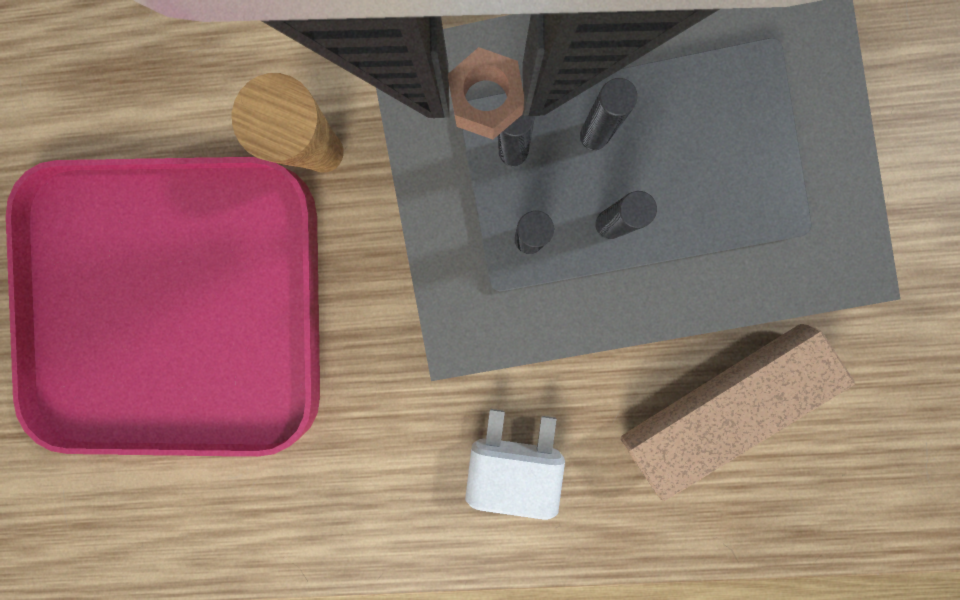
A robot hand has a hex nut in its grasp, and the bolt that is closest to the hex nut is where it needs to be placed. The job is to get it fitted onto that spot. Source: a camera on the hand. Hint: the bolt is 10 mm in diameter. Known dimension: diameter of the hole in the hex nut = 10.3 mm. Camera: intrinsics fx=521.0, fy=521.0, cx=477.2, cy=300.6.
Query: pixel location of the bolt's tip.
(515, 117)
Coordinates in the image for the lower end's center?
(486, 101)
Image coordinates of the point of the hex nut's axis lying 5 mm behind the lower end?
(486, 93)
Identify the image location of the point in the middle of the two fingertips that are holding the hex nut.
(485, 90)
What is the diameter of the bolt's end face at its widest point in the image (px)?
37
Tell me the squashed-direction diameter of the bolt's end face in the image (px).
36
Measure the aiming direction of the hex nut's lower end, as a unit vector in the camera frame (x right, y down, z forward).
[0.01, -0.01, 1.00]
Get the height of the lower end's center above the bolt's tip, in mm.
11
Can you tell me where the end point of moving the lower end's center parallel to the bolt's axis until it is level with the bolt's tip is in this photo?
(487, 116)
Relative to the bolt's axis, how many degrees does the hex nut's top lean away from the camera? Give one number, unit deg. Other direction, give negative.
2
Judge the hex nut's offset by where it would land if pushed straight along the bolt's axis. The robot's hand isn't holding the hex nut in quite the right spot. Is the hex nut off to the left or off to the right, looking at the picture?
It's off to the left.
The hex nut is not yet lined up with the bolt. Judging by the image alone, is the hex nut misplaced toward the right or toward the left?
Toward the left
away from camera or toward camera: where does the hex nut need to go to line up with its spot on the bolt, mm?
toward camera, 1 mm
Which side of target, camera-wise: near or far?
Far.
